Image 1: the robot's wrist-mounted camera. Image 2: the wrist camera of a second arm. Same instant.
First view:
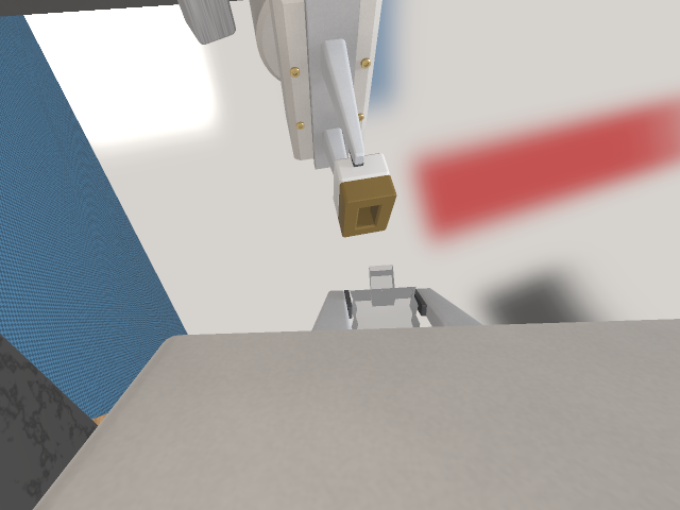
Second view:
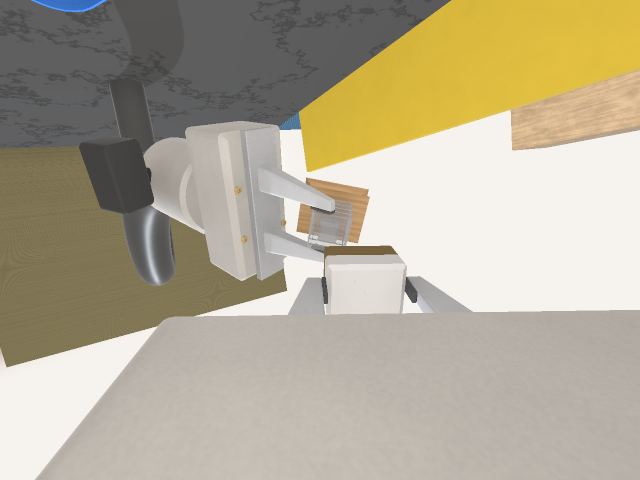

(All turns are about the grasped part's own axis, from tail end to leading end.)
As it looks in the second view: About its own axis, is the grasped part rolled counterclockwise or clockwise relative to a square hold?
clockwise
